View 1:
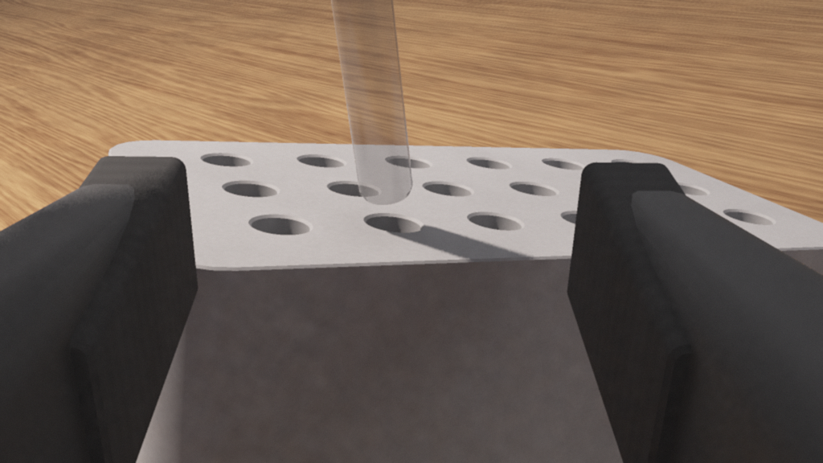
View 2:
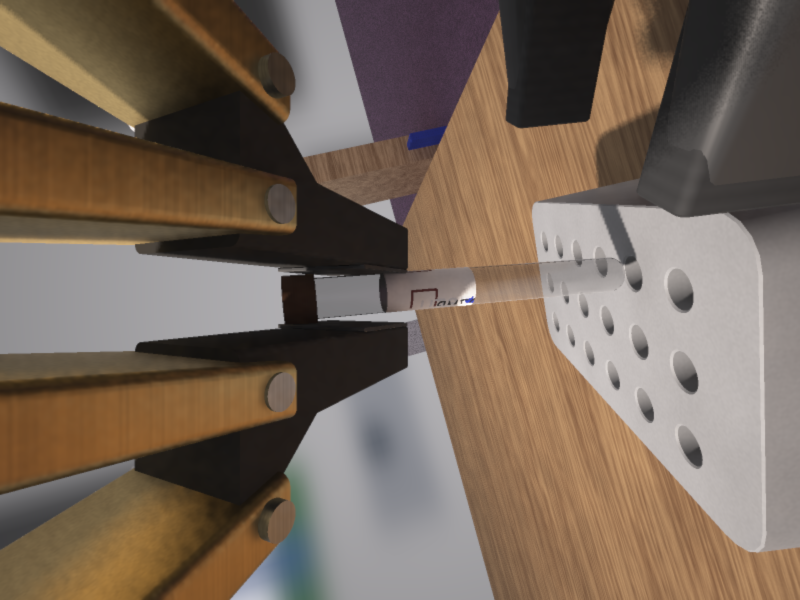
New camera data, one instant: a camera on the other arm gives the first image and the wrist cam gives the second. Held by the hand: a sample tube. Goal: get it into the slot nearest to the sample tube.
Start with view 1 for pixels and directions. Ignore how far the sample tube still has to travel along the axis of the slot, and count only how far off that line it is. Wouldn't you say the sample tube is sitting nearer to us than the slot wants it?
Yes

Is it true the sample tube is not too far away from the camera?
Yes

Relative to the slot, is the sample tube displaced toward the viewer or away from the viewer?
Toward the viewer

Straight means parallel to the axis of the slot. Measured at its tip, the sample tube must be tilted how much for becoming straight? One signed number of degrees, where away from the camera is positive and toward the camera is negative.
-18°

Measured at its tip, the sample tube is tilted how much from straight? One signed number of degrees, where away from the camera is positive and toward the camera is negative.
+18°

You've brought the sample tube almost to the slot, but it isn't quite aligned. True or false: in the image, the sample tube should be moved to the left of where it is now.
False

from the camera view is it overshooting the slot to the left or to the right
to the left

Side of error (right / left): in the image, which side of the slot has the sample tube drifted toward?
Left

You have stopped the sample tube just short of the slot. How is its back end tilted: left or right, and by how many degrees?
Left, 12°

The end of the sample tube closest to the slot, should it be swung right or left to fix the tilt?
It should be swung left.
